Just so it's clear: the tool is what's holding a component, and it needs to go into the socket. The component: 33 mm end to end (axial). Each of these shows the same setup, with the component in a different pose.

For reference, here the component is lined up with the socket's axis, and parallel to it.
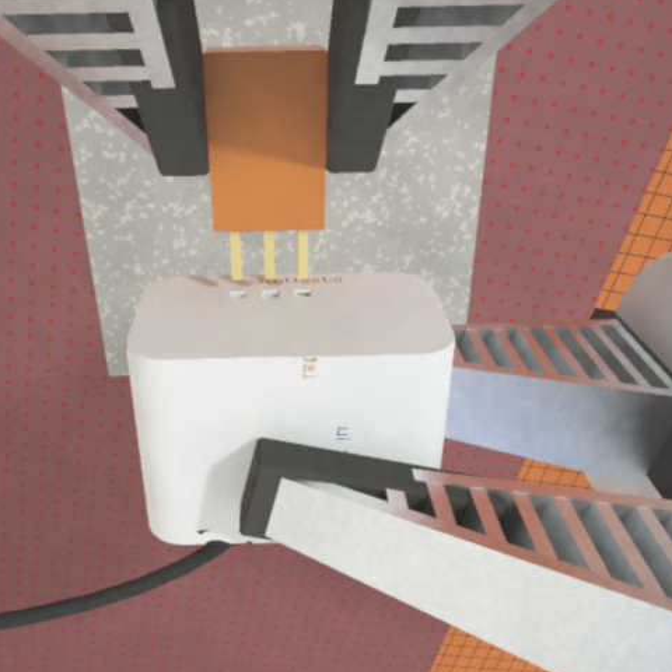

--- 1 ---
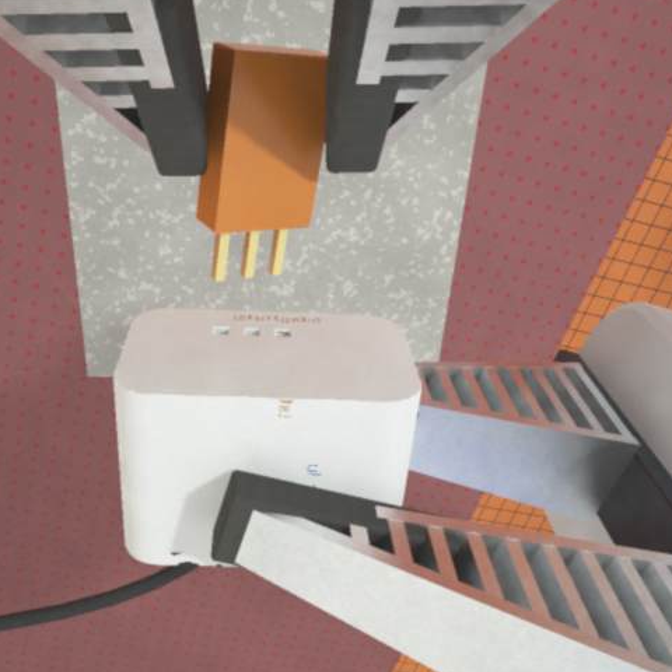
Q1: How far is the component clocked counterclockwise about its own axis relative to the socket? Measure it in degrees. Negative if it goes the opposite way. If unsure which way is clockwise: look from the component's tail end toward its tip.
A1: +31

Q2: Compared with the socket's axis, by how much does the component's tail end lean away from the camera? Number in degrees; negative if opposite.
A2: 0

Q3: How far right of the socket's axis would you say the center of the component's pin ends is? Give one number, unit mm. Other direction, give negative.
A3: -1

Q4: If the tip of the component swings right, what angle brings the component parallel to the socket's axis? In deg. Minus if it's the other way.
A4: +6
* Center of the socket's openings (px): (252, 331)
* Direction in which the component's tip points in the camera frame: [-0.14, 0.87, 0.48]

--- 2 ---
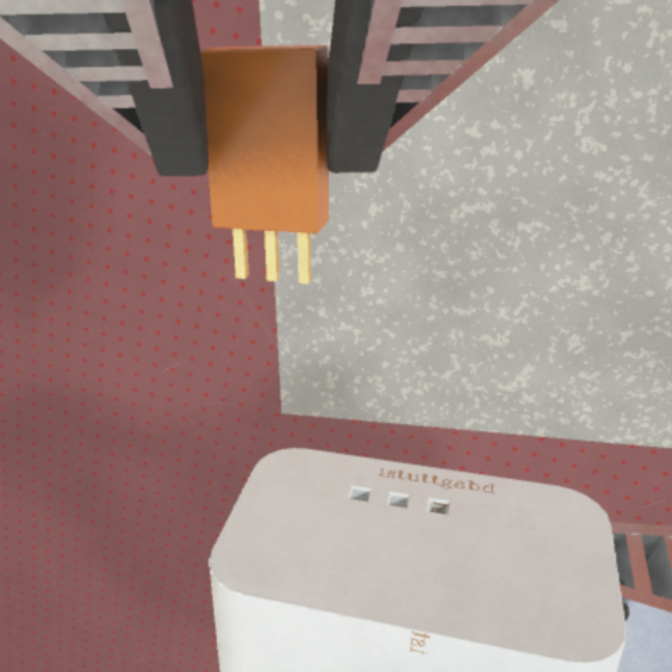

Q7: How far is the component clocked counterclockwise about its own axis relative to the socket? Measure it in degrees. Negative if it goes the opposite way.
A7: -2

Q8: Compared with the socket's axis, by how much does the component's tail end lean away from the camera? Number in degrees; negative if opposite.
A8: +3

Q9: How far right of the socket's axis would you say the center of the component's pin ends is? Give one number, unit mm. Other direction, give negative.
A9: -18

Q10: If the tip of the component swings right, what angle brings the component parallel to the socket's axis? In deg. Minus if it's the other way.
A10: -1
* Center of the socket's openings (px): (398, 499)
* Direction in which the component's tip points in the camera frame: [0.04, 0.90, 0.44]

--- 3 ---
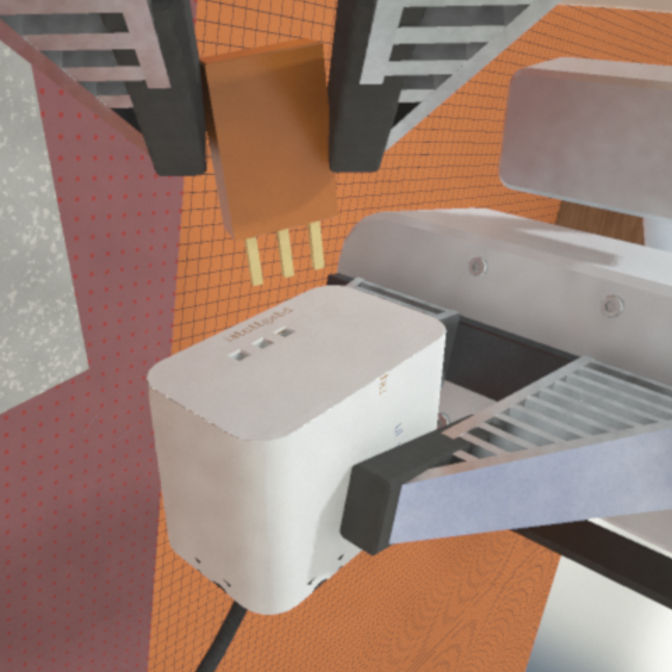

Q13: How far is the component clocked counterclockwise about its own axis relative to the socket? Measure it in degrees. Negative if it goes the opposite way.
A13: -27

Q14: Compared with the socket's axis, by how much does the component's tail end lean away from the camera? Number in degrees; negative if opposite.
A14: 0

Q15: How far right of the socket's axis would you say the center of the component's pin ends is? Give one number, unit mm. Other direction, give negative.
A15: +4

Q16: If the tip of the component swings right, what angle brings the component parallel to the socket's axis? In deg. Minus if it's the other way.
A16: -6
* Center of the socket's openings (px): (262, 343)
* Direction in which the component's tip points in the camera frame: [0.13, 0.85, 0.50]

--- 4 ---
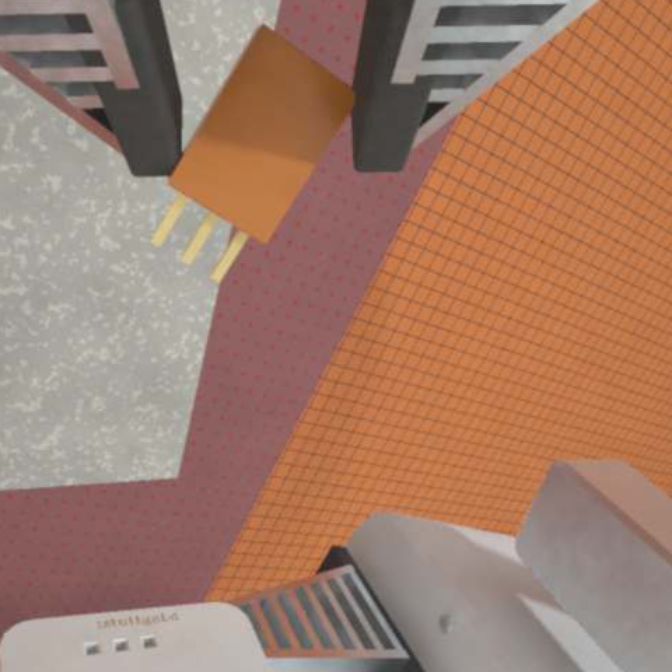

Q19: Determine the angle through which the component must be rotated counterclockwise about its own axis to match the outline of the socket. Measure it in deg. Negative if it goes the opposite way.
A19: +16

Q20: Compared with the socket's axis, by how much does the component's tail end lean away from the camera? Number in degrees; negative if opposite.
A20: +8

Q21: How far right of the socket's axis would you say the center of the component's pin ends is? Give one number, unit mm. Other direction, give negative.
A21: -2

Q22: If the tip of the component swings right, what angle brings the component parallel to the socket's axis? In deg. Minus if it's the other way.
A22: +20
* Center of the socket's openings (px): (121, 644)
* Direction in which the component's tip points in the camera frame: [-0.54, 0.81, 0.21]

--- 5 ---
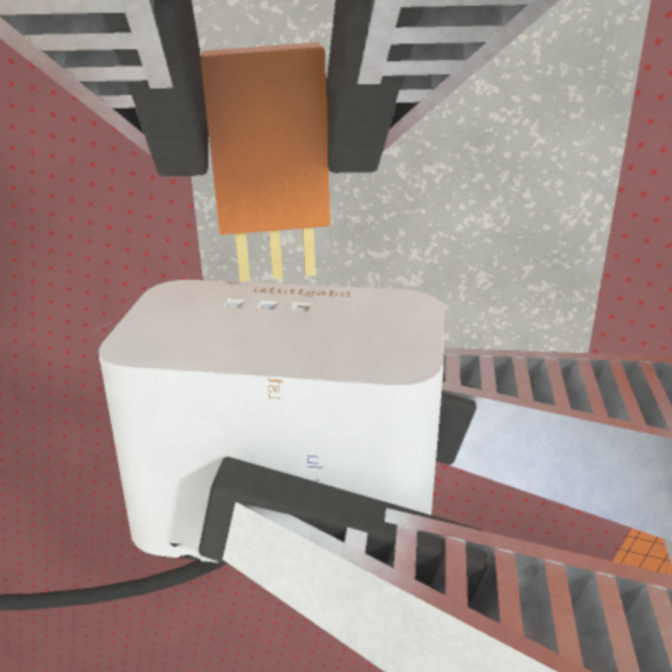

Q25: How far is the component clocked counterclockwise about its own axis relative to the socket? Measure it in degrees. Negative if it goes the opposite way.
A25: +15

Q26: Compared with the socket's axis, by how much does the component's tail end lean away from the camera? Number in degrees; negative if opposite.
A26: 0

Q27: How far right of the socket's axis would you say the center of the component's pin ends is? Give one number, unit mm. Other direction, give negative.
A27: +2

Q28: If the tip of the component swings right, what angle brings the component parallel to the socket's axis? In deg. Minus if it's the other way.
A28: -1
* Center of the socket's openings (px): (267, 305)
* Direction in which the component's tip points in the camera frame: [0.07, 0.87, 0.49]

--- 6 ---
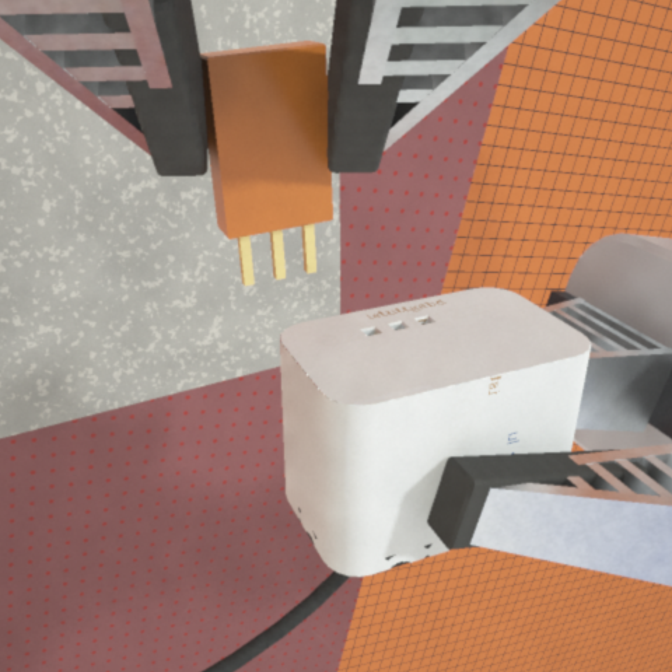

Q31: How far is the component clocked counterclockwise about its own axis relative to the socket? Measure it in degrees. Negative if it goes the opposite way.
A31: -2

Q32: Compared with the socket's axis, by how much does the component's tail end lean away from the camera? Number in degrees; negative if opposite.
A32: 0

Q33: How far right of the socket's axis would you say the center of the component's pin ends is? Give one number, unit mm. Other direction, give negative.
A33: -19

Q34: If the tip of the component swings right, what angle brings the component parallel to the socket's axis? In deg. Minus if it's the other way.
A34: -2
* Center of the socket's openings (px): (398, 325)
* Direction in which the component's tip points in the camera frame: [0.08, 0.88, 0.47]

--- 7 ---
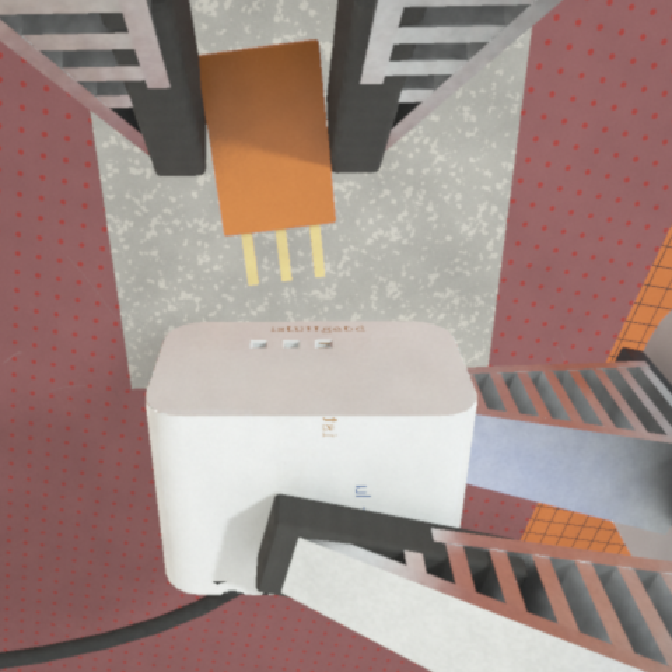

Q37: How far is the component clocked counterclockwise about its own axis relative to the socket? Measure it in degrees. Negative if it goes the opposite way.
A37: +2

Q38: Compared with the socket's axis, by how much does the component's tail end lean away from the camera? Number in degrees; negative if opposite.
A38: +5

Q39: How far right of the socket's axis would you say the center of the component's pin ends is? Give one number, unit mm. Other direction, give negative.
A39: -1

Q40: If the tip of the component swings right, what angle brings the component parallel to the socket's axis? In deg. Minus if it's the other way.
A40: -6
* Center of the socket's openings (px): (291, 343)
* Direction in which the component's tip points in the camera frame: [0.13, 0.91, 0.40]
